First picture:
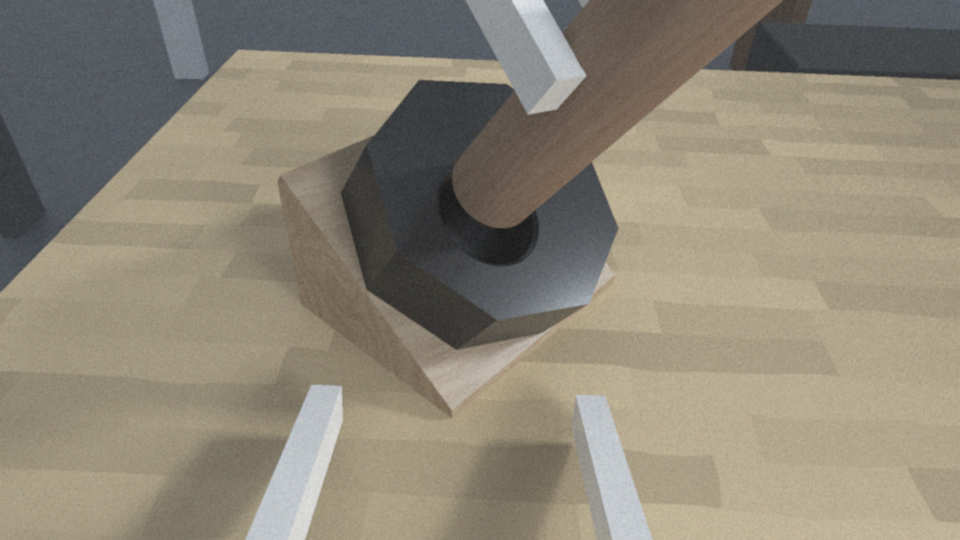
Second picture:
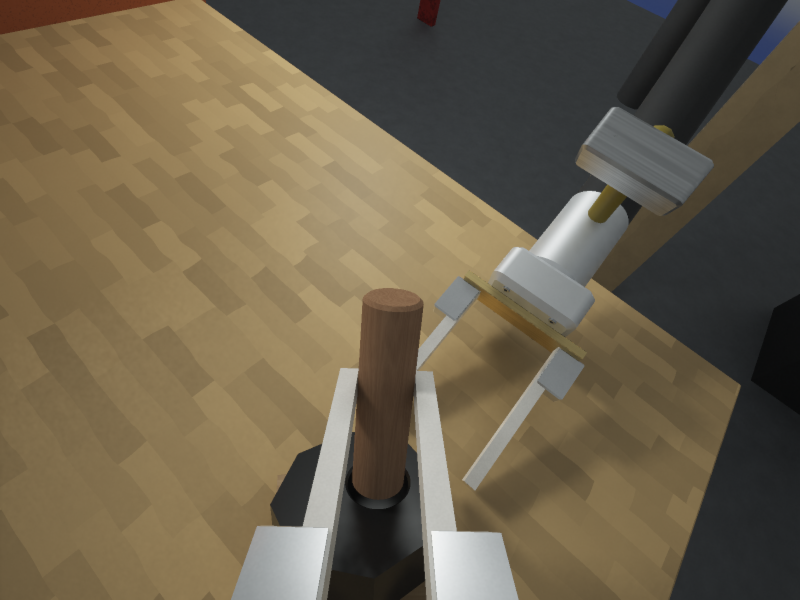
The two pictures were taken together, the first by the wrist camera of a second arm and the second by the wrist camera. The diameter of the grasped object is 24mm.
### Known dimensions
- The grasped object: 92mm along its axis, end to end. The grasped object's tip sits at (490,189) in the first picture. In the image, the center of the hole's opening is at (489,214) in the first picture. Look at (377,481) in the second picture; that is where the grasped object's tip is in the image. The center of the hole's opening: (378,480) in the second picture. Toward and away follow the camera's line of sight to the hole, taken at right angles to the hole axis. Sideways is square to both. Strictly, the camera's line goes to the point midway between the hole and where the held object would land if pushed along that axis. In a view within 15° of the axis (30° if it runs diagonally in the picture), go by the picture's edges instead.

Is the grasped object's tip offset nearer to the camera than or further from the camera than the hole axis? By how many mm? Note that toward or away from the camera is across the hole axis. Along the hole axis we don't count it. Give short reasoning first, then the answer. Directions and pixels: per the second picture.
The second picture: tip at (377,481), hole at (378,480)
The first picture: tip at (490,189), hole at (489,214)
Let g be the gap along the axis, d the offset away from the second picture's camera, and s the offset to the right in the second picture
s ≈ -0.1 mm
In the second picture it looks -0.2 mm out along the axis: 0.68 g + 0.74 d = -0.2
In the first picture it looks 4.9 mm out along the axis: 0.65 g - 0.3 d - 0.7 s = 4.9
Solving: g = 5.1 mm, d = -5.0 mm
Final answer: 5.0 mm nearer
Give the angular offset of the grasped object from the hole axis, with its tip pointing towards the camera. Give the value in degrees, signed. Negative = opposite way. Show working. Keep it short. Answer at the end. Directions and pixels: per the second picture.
Tip at (377,481)
50 mm back along its center line: (385,389)
If it were straight, that would be at (381,392)
The difference has a component of 3.4 px further from the camera
At about 1.43 px/mm, that's 3.4 / 1.43 = 2.4 mm
Its tail end leans asin(2.4 / 50) = 3° that way, so its tip points nearer to the camera
Final answer: 3
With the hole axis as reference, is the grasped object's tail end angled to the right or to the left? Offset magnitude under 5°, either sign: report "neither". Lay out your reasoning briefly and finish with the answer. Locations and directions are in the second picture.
Tip at (377,481)
50 mm back along its center line: (385,389)
If it were straight, that would be at (381,392)
The difference has a component of 4.5 px to the right
At about 2.37 px/mm, that's 4.5 / 2.37 = 1.9 mm
Its tail end leans asin(1.9 / 50) = 2° that way, so its tip points to the left
Final answer: neither
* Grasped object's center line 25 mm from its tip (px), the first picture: (537,142)
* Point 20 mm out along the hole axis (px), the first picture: (525,176)
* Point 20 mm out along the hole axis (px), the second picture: (379,448)
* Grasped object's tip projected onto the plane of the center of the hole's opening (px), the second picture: (377,489)
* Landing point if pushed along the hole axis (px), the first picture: (482,199)
